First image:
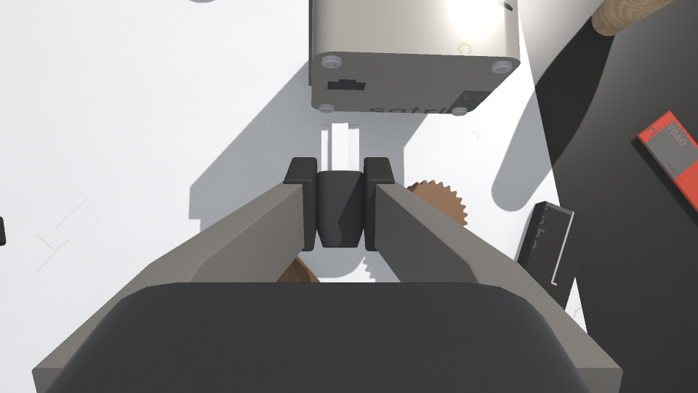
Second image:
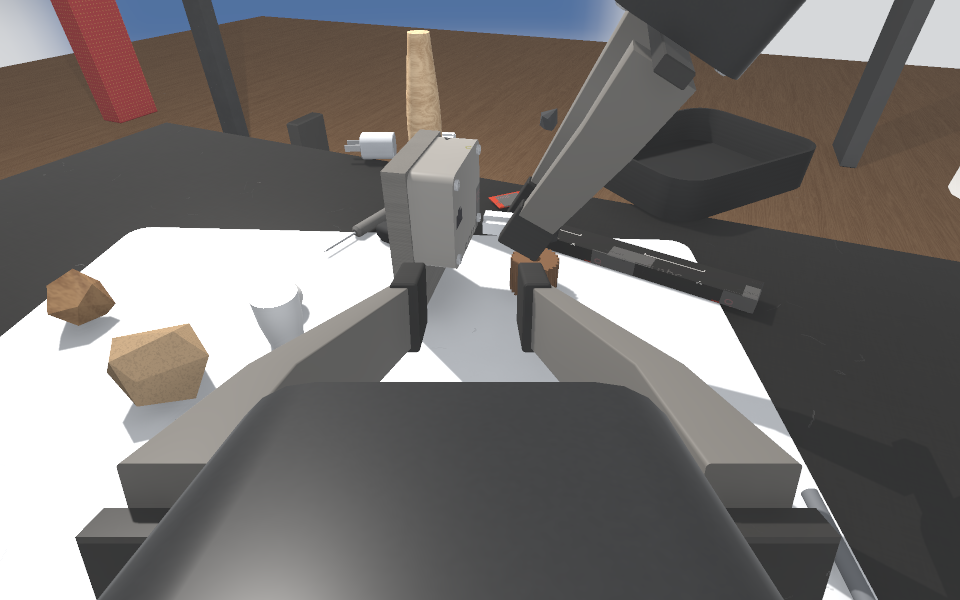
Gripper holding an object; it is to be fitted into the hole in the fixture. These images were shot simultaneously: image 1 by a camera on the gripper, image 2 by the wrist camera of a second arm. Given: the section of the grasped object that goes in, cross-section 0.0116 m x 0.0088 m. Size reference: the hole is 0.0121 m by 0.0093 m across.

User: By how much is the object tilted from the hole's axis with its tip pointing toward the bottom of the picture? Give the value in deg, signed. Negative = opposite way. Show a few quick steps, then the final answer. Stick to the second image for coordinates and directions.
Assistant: Tip at (484, 222)
10 mm back along its center line: (503, 223)
If it were straight, that would be at (503, 223)
The difference has a component of 0.0 px toward the bottom of the picture
At about 1.99 px/mm, that's 0.0 / 1.99 = 0.0 mm
Its back end leans asin(0.0 / 10) = 0° that way
Answer: 0
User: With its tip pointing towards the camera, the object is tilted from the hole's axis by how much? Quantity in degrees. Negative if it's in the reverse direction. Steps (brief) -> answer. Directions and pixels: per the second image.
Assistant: If it were straight, the object would be seen about 80° from end-on
It's seen about 80° from end-on
Its back end leans 80 - 80 = 0°
Answer: 0
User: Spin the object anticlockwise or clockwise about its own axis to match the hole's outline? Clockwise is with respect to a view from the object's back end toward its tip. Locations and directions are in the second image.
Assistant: Clockwise
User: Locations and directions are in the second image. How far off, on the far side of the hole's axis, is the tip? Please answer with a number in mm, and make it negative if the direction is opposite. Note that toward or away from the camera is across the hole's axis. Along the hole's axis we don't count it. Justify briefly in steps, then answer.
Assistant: The second image: tip at (484, 222), hole at (459, 218)
The first image: tip at (340, 127), hole at (346, 85)
Let g be the gap along the axis, d the offset away from the second image's camera, and s the offset downward in the second image
s ≈ 0.5 mm
In the second image it looks 13.0 mm out along the axis: 0.97 g + 0.23 d = 13.0
In the first image it looks -1.9 mm across the axis (right is positive): 0.84 d - 0.54 s = -1.9
Solving: g = 13.9 mm, d = -1.9 mm
Answer: -1.9
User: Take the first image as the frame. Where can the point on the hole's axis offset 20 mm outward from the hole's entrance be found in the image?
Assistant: (346, 147)
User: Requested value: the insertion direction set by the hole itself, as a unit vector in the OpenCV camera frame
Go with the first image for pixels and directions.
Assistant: [0.00, -0.99, 0.14]
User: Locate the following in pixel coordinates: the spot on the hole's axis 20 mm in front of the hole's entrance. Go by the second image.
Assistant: (497, 222)
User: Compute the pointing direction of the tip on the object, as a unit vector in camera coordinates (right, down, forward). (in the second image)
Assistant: [-0.98, -0.13, 0.17]
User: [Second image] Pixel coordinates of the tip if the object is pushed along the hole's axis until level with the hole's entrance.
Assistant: (458, 219)
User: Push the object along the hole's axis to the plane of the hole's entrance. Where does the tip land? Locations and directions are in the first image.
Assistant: (340, 85)
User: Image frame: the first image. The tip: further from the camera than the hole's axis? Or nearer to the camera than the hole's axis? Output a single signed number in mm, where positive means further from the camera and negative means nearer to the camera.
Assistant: -0.6
